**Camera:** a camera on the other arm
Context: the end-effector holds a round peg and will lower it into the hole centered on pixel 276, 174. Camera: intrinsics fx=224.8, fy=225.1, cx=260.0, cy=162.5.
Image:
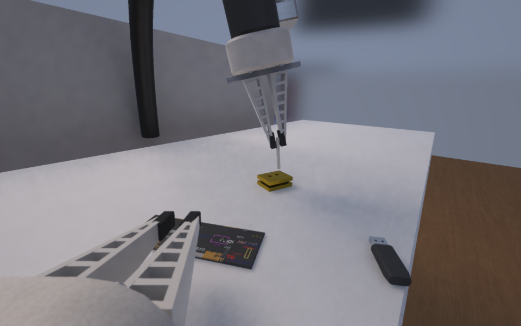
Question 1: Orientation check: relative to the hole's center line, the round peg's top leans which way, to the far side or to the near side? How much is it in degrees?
6° to the near side
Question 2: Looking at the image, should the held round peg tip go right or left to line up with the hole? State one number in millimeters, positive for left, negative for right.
2
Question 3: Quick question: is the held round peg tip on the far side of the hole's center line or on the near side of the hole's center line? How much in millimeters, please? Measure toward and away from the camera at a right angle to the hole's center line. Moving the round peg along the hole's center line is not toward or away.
Hard to tell from this view: somewhere between 21 mm to the near side and 4 mm to the near side. I'd look again from closer, or from another side.
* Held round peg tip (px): (278, 168)
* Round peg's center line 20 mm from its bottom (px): (278, 154)
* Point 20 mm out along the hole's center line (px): (277, 160)
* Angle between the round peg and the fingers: 10°
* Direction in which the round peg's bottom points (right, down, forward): [0.07, 0.92, 0.39]
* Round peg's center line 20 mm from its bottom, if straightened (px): (279, 153)
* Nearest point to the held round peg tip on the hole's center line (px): (277, 166)
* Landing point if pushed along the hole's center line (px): (278, 176)
